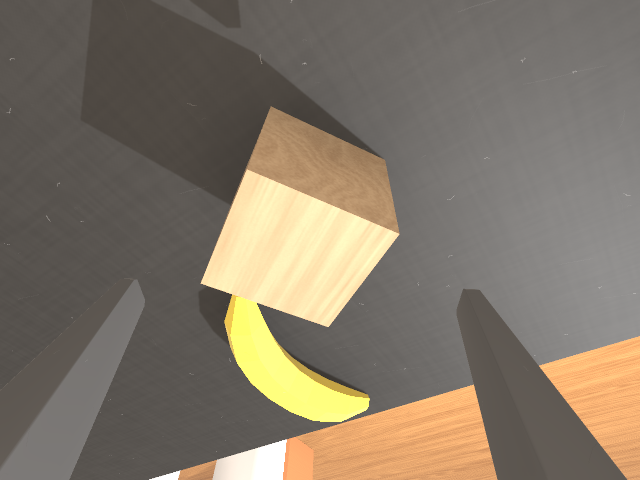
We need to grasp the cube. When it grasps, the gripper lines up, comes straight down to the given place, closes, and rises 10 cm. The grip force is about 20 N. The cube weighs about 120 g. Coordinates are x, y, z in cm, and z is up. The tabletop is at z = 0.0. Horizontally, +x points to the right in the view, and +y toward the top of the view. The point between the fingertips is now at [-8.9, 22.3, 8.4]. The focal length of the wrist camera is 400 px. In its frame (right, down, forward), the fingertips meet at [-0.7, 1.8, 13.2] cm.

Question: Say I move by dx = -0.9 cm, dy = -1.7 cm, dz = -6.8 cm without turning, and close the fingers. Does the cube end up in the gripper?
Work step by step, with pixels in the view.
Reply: Open fingertips: [186, 216] and [400, 221]
Their height above the table: 1.7 cm
Way in: clear.
The fingers overlap it by 4.2 cm from their tips.
Width at the pads: 7.1 cm
Once gripped, the pads press on it about 10° from head-on.
Weight: about 120 g
Center of mass: [299, 217], 1.2 cm horizontally from the middle of where it's gripped
The pads can hold that.
Answer: Yes.
